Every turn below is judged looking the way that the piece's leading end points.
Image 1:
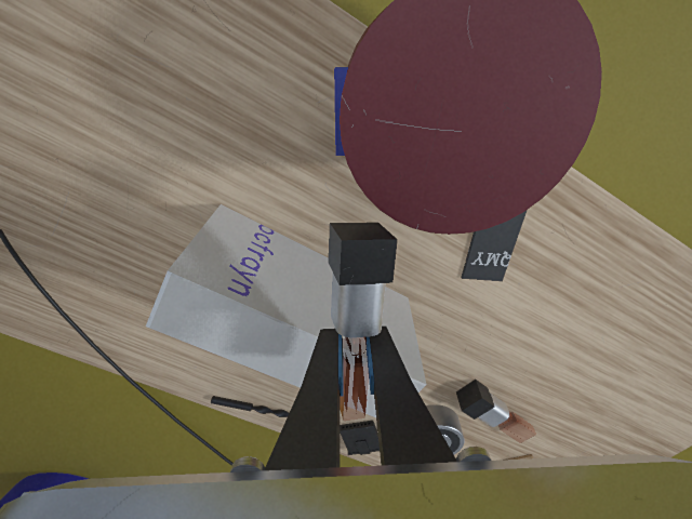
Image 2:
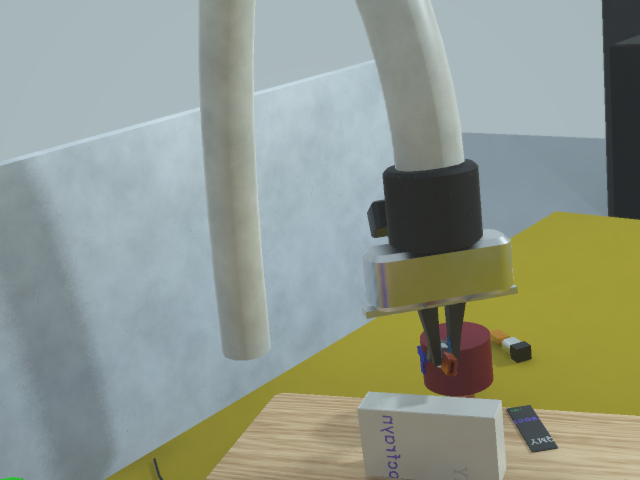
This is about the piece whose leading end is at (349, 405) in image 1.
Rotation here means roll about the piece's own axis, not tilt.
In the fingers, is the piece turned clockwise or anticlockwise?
Anticlockwise
